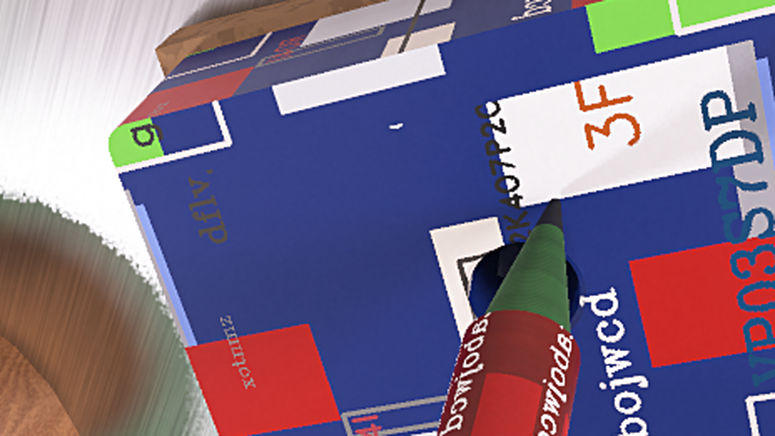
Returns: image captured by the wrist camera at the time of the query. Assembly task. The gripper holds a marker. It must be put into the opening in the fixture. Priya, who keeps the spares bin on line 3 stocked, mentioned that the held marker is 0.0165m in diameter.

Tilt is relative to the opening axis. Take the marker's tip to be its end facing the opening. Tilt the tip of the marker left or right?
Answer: Left
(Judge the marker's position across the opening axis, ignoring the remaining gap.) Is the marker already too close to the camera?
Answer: Yes
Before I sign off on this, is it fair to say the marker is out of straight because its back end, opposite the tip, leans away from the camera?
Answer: Yes
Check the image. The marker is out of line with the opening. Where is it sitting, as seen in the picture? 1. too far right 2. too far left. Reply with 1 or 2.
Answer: 1
